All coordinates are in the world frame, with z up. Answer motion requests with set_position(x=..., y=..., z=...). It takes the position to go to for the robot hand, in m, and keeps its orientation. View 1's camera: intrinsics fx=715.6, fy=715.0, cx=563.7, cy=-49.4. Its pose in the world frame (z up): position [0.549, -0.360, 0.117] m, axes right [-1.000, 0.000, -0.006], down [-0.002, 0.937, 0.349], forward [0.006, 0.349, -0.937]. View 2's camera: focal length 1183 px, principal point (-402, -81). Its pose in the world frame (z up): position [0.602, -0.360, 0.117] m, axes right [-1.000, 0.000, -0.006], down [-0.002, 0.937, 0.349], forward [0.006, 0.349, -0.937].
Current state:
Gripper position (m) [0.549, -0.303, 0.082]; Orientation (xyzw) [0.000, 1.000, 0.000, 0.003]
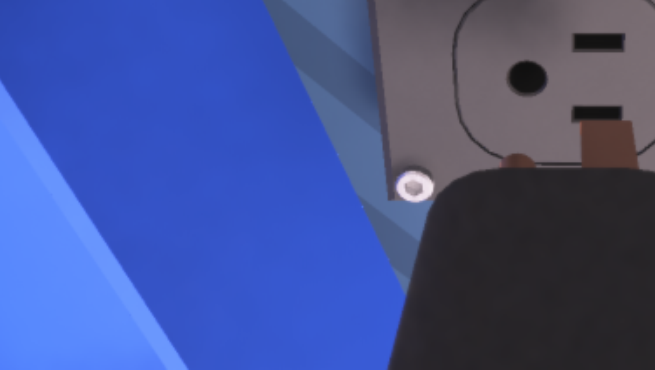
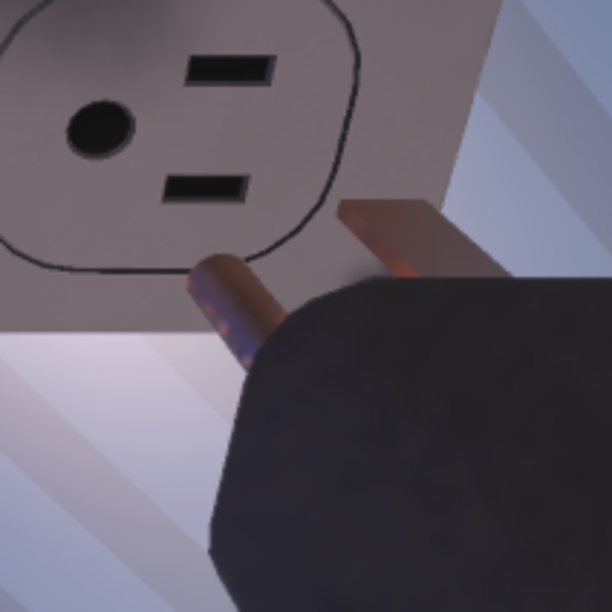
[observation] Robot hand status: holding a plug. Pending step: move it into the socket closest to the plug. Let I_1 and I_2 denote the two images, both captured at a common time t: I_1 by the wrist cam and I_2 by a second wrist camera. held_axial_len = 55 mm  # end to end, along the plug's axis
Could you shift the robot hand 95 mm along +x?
set_position(x=0.644, y=-0.303, z=0.082)

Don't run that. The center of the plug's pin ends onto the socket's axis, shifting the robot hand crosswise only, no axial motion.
set_position(x=0.549, y=-0.303, z=0.082)
